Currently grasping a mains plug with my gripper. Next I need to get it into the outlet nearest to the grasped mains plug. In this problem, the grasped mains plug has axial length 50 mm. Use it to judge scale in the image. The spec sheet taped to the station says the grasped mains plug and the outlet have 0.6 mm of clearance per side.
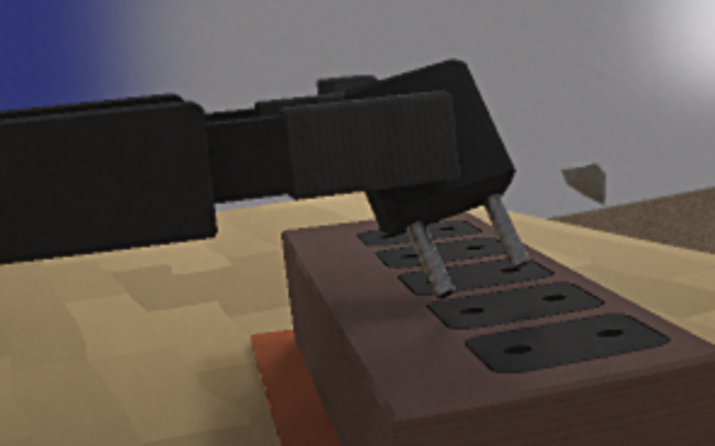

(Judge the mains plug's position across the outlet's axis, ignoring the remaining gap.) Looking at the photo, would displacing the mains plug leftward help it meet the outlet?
No
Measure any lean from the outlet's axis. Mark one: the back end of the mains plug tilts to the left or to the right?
left
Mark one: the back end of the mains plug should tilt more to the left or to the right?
right
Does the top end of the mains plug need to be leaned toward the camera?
Yes
